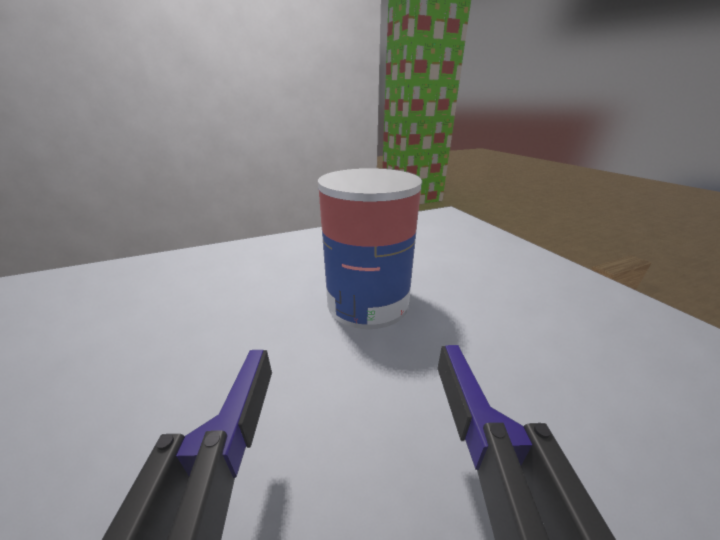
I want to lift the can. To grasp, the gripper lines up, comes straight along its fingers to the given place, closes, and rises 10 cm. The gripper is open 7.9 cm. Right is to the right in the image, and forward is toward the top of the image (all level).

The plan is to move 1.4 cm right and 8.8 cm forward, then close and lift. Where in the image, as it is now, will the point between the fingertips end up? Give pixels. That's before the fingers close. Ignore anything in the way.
(376, 266)

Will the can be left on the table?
Yes

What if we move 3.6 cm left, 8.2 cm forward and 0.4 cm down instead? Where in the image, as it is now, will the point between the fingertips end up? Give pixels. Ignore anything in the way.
(307, 275)

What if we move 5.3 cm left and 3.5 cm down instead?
(255, 406)

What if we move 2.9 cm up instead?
(354, 309)

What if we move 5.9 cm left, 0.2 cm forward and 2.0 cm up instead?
(220, 324)

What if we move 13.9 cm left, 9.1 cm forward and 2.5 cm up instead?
(155, 232)

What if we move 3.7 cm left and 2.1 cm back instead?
(262, 399)

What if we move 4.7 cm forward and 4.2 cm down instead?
(356, 349)

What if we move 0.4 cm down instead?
(355, 365)
